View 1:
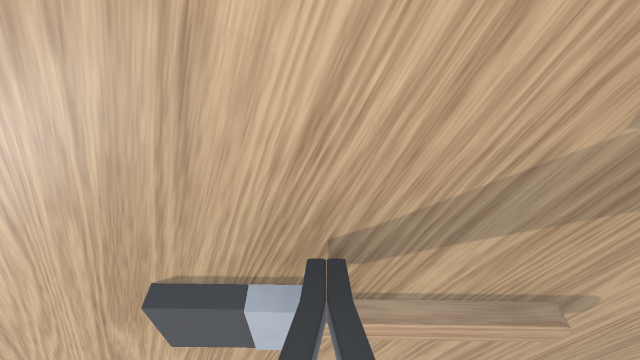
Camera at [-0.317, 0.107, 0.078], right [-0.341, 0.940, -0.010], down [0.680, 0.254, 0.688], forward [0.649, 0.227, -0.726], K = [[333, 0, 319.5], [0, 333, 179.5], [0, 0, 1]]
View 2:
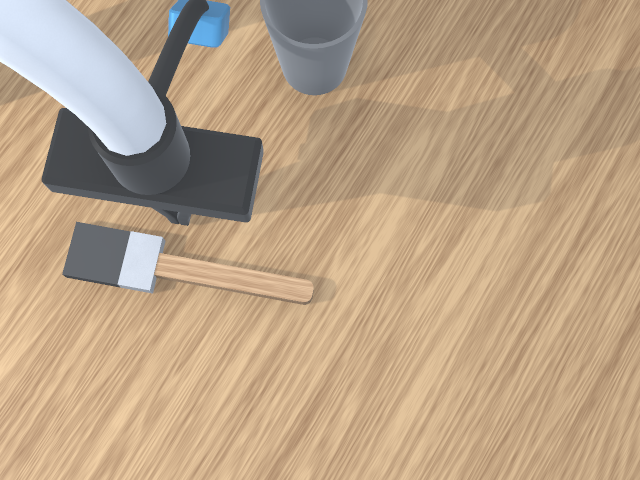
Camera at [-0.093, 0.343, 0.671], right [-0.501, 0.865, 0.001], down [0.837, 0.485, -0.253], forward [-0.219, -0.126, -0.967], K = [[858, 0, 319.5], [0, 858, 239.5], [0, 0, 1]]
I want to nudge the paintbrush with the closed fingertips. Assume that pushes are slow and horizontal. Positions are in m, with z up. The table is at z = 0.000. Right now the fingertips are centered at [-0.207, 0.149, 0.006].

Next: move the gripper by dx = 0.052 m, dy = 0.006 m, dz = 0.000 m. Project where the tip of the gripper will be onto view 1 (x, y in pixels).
[300, 325]

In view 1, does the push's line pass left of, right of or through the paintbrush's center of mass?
Left of it

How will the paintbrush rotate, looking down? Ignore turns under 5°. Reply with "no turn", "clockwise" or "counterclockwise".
counterclockwise

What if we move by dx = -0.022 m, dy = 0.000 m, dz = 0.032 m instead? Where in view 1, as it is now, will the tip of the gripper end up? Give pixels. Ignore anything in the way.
[354, 332]
